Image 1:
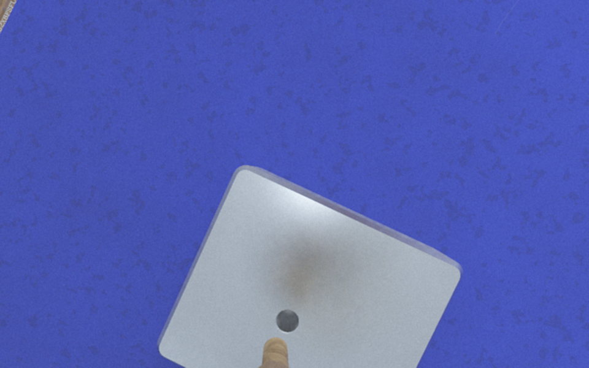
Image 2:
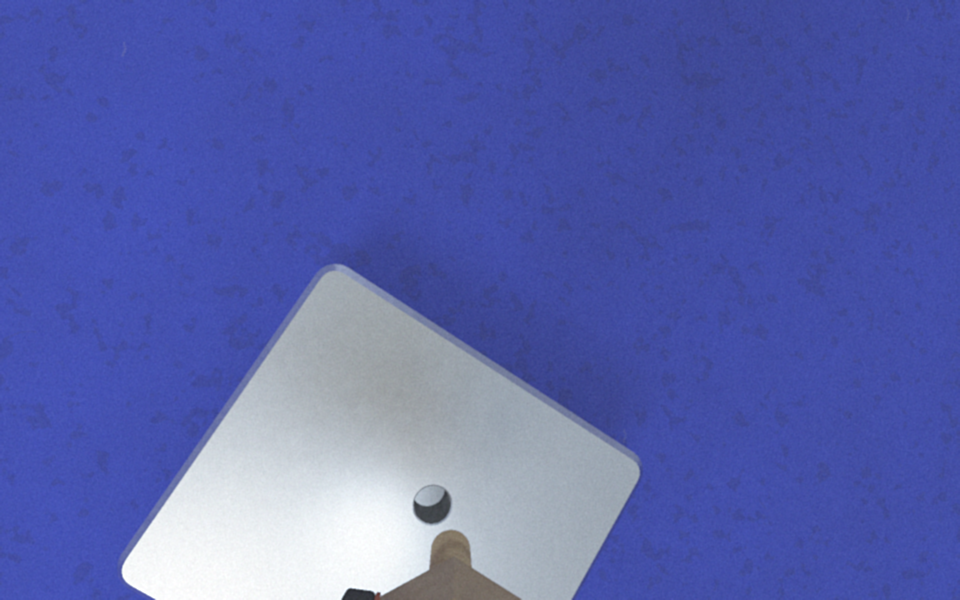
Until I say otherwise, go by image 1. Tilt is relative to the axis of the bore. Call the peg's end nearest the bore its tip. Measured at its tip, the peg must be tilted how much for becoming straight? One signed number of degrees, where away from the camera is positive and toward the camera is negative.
-4°

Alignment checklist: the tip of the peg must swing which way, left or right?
right

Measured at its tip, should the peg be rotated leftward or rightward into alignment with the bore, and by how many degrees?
Rightward, 6°

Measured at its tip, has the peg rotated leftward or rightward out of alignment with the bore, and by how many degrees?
Leftward, 6°

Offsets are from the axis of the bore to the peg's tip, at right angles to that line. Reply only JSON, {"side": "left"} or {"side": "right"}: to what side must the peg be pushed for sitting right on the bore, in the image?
{"side": "right"}

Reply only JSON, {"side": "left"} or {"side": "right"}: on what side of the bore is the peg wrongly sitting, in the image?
{"side": "left"}

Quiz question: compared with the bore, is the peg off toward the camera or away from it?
Toward it

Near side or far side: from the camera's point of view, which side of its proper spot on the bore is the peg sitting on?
Near side
